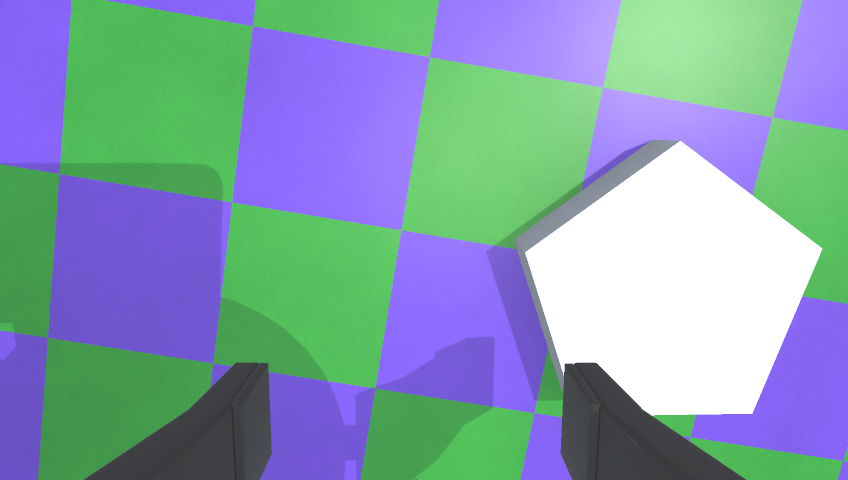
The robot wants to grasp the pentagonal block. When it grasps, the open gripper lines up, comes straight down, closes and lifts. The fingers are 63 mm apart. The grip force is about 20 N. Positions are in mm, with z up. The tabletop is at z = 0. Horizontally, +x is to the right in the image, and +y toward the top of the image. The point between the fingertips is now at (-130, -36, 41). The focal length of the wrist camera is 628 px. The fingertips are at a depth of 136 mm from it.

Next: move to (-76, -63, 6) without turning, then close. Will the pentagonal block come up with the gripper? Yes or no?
No

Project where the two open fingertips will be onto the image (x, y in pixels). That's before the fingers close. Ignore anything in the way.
(496, 445) and (721, 445)

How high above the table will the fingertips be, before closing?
6 mm

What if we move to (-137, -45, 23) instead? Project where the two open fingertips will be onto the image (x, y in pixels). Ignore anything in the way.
(263, 411) and (518, 411)
